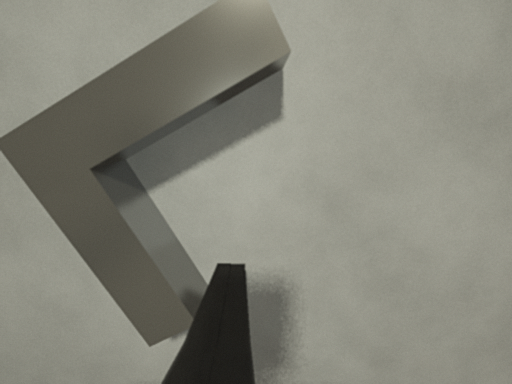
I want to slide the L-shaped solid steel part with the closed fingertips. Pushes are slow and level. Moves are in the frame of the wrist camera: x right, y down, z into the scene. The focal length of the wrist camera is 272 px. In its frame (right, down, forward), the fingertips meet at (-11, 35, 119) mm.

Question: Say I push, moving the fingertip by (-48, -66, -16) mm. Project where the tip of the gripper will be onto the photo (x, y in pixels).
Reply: (101, 110)

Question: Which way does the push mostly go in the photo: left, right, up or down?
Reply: up

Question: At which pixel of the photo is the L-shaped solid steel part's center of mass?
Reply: (145, 167)

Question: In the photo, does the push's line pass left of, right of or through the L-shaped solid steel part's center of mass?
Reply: Through it

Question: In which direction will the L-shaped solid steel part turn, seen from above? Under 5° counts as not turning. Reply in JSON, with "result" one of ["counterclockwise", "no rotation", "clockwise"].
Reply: {"result": "no rotation"}
